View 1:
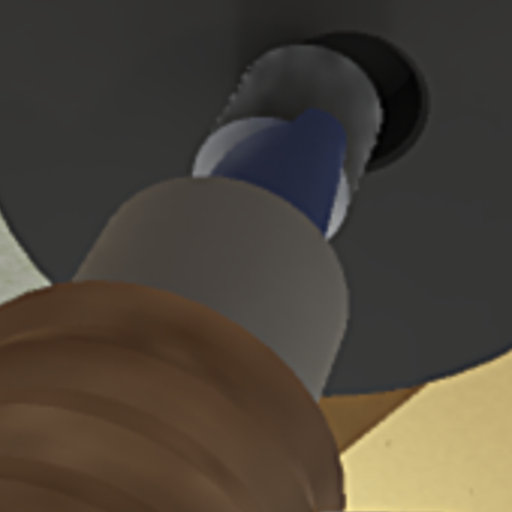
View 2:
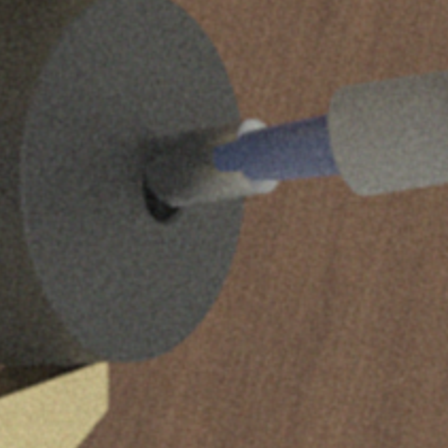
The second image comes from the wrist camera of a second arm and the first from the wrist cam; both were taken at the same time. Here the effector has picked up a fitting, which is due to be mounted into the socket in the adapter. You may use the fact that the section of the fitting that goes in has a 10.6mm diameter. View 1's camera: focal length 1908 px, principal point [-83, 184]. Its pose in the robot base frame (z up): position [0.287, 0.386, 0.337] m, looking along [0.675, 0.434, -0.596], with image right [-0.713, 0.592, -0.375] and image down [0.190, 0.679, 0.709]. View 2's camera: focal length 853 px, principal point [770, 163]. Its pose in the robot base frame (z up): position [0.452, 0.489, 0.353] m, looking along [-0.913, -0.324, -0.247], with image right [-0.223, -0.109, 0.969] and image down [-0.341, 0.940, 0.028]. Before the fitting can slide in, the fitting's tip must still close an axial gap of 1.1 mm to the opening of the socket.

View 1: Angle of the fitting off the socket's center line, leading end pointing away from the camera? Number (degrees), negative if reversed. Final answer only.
2
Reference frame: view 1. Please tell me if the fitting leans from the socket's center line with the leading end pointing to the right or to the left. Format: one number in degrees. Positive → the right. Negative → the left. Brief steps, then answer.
Leading end at [308, 108]
30 mm back along its center line: [205, 317]
If it were straight, that would be at [296, 339]
The difference has a component of 91.4 px to the left
At about 16.86 px/mm, that's 91.4 / 16.86 = 5.4 mm
Its rear end leans asin(5.4 / 30) = 10° that way, so its leading end points to the right
=> 10
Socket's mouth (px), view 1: [345, 105]
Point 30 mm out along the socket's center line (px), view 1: [341, 334]
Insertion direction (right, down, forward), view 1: [0.20, -0.50, 0.85]
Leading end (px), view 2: [169, 170]
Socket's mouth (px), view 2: [167, 184]
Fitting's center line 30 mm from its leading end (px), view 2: [379, 137]
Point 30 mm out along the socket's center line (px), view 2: [384, 184]
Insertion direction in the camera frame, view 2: [-0.99, 0.00, -0.13]
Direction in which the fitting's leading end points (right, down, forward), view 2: [-0.99, 0.16, -0.03]
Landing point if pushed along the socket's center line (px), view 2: [160, 170]
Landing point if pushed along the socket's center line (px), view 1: [309, 101]
